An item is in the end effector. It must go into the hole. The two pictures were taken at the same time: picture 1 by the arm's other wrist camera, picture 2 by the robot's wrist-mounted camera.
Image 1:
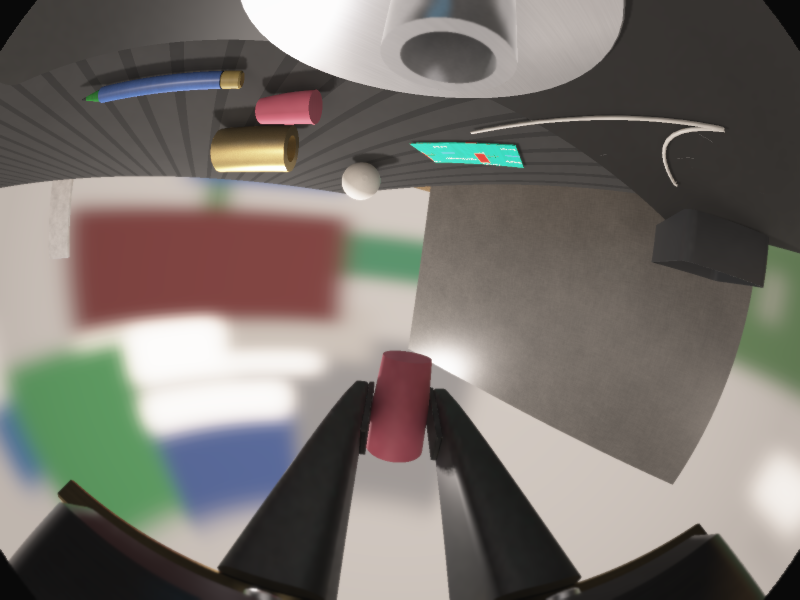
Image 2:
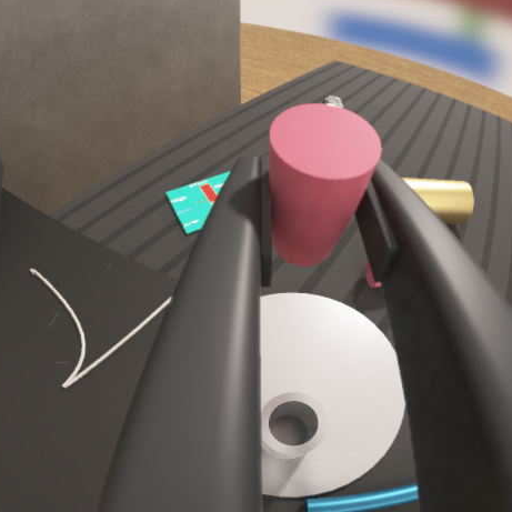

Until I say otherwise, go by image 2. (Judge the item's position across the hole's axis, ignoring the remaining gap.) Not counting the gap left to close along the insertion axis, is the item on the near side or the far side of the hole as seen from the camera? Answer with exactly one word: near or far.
far
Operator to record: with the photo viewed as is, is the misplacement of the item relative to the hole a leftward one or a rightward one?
Leftward
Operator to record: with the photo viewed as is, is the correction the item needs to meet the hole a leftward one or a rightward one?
Rightward
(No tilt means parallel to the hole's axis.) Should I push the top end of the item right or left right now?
Left
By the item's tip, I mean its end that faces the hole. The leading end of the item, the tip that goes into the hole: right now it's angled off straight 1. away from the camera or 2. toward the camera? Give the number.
1
